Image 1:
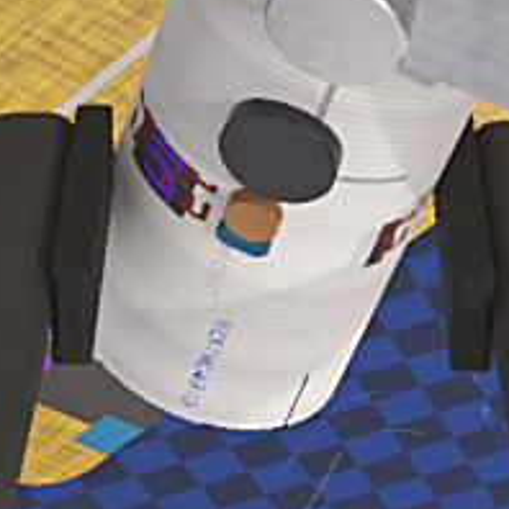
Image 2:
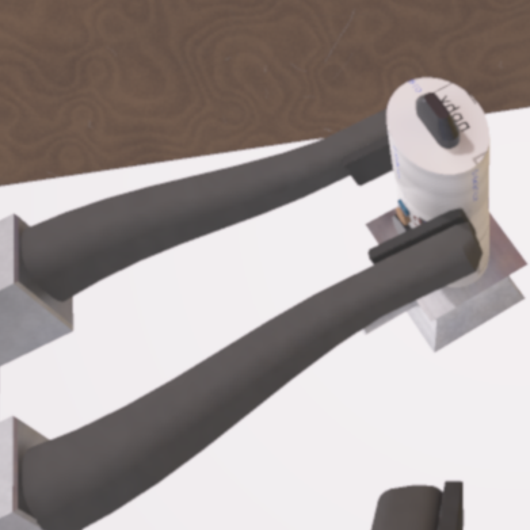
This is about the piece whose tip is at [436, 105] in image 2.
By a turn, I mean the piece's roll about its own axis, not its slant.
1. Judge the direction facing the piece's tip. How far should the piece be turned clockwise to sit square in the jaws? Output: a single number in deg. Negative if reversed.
17

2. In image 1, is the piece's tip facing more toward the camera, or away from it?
away

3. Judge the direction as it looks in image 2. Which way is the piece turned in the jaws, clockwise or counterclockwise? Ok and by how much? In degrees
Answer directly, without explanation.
17° counterclockwise

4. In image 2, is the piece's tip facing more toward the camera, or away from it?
toward
